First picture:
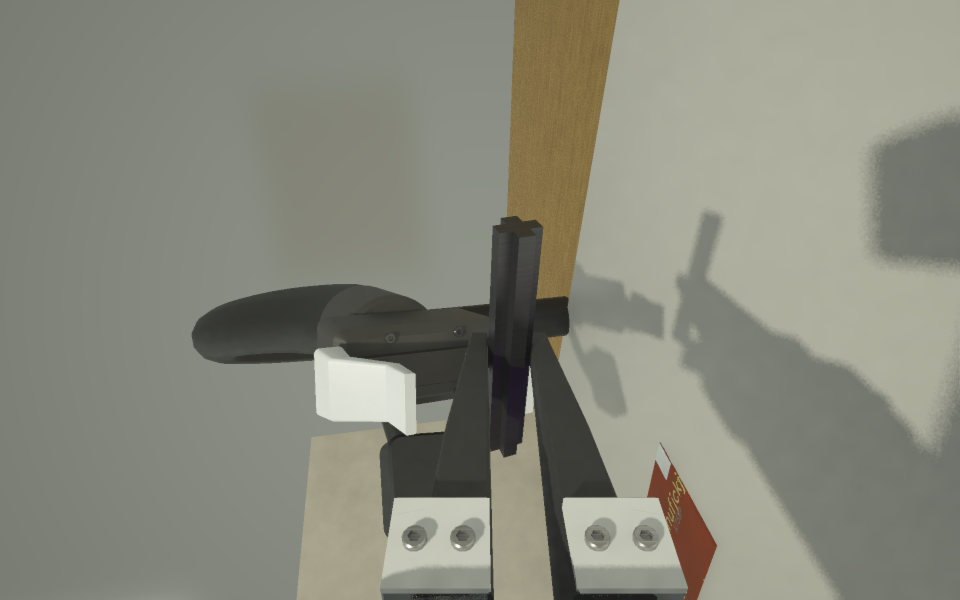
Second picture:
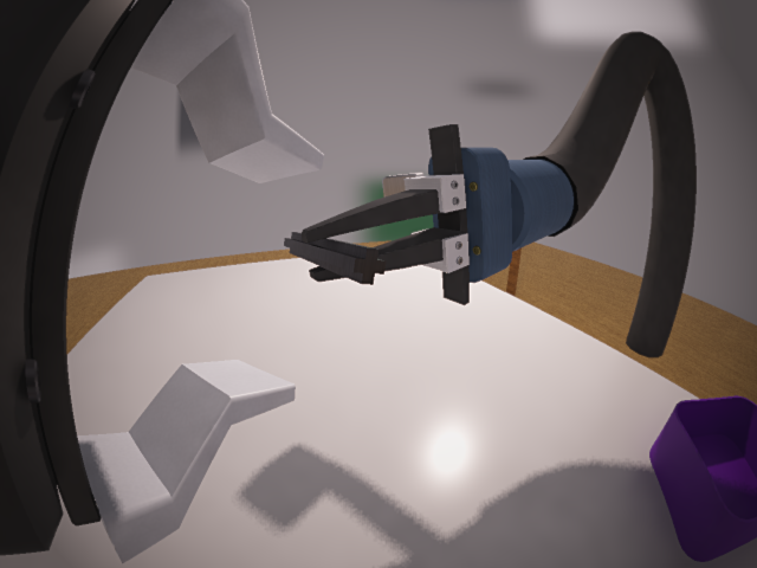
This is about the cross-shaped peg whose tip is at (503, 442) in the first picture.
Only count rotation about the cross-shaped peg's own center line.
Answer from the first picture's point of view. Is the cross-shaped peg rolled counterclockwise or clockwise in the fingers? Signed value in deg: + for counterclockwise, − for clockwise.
20
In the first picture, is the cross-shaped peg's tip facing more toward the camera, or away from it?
Away
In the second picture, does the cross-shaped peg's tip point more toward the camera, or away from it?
Toward
